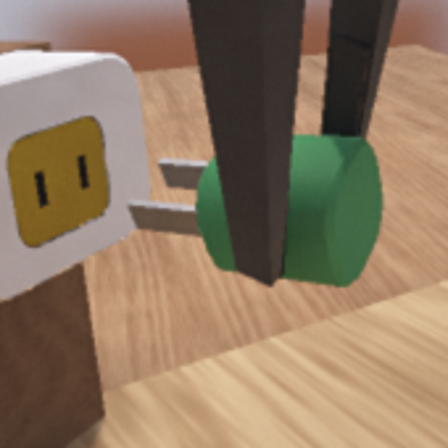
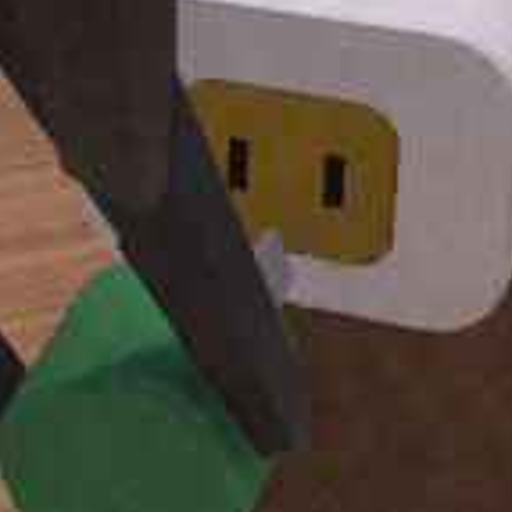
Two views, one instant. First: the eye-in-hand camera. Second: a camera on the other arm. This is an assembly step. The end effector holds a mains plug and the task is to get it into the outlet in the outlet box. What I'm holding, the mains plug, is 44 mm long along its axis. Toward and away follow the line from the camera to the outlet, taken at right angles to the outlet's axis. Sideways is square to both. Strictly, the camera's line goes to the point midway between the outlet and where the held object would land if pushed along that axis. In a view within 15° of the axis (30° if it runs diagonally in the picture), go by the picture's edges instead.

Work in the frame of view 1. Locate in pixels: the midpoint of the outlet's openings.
[62, 180]
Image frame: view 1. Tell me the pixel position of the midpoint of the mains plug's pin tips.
[147, 193]
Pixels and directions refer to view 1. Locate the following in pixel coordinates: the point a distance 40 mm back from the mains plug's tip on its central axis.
[339, 211]
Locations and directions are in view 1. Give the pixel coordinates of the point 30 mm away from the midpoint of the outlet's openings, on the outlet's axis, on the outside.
[179, 195]
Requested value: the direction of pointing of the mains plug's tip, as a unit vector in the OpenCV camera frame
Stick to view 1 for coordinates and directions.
[-0.88, -0.12, 0.46]
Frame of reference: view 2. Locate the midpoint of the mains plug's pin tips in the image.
[229, 261]
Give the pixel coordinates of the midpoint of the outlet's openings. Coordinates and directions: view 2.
[285, 172]
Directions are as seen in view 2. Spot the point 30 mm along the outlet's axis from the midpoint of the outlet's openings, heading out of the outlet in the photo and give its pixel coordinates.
[208, 291]
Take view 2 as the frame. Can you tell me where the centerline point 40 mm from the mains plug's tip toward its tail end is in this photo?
[126, 463]
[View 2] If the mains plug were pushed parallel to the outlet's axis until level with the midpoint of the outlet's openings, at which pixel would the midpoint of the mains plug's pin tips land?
[285, 175]
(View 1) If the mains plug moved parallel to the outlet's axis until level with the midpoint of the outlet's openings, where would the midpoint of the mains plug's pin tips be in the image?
[63, 182]
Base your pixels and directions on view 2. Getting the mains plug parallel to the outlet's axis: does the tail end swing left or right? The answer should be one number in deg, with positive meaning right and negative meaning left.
-3
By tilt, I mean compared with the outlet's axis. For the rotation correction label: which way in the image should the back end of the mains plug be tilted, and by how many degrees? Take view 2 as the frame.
Left, 3°
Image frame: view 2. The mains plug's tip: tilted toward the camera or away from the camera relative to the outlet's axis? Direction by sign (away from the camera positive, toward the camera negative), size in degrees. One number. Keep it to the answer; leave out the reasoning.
+2
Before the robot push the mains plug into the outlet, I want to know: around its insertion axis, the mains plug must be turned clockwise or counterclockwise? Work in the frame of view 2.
Clockwise
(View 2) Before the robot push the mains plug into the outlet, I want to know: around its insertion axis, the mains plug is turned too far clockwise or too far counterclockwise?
Too far counterclockwise
